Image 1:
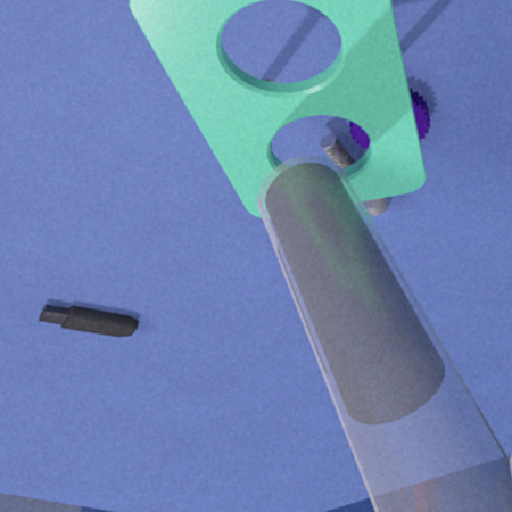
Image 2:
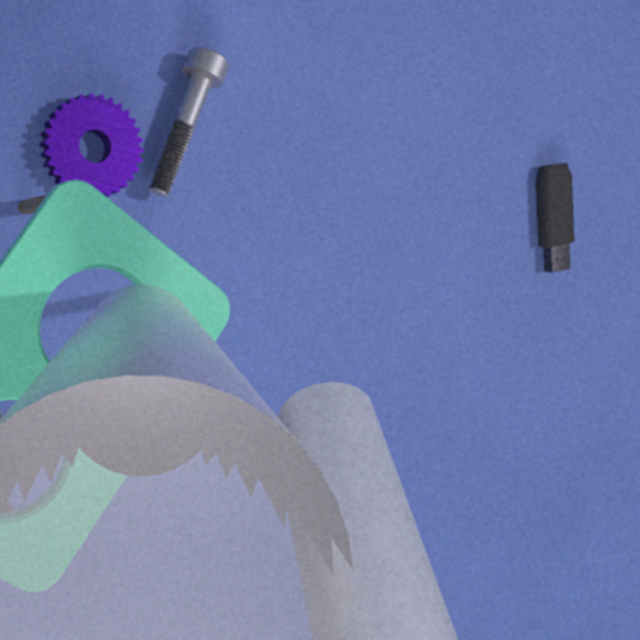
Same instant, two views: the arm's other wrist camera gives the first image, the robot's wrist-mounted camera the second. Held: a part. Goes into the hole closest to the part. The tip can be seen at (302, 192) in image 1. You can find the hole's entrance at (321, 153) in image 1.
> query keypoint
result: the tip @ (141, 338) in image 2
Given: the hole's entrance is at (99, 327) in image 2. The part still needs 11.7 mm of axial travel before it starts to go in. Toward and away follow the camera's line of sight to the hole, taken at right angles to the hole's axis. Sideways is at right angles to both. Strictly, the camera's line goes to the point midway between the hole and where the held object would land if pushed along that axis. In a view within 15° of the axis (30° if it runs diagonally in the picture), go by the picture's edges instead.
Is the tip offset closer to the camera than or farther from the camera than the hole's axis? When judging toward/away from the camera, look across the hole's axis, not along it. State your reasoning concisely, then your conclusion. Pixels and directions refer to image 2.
Image 2: tip at (141, 338), hole at (99, 327)
Image 1: tip at (302, 192), hole at (321, 153)
Let g be the gap along the axis, d the offset away from image 2's camera, and s the offset downward in image 2
s ≈ -1.1 mm
In image 2 it looks 11.0 mm out along the axis: 0.32 g + 0.95 d + 0.01 s = 11.0
In image 1 it looks 11.6 mm out along the axis: 0.75 g + 0.29 d - 0.6 s = 11.6
Solving: g = 11.6 mm, d = 7.7 mm
Answer: farther
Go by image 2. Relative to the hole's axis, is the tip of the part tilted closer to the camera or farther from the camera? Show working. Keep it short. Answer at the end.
Tip at (141, 338)
50 mm back along its center line: (141, 369)
If it were straight, that would be at (232, 372)
The difference has a component of 78.5 px closer to the camera
At about 4.72 px/mm, that's 78.5 / 4.72 = 16.6 mm
Its tail end leans asin(16.6 / 50) = 19° that way, so its tip points farther from the camera
Answer: farther
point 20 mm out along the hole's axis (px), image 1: (325, 203)
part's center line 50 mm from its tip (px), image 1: (356, 303)
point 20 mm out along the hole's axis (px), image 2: (124, 336)
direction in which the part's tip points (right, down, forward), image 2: [-0.04, -0.09, 1.00]
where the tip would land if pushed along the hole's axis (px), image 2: (126, 333)
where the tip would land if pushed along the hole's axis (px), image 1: (301, 163)
